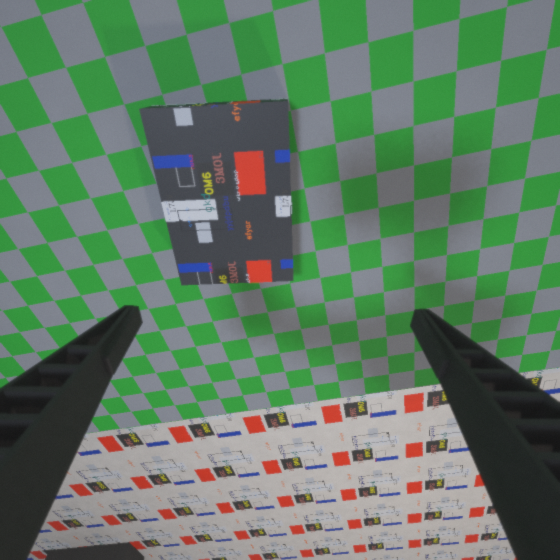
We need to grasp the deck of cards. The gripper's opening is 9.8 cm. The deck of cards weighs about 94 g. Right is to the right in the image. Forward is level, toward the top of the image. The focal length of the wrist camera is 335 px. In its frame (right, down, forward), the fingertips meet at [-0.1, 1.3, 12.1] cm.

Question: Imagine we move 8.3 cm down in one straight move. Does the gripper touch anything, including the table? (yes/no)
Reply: yes

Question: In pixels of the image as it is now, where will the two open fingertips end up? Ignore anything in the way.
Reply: [192, 225] and [363, 227]
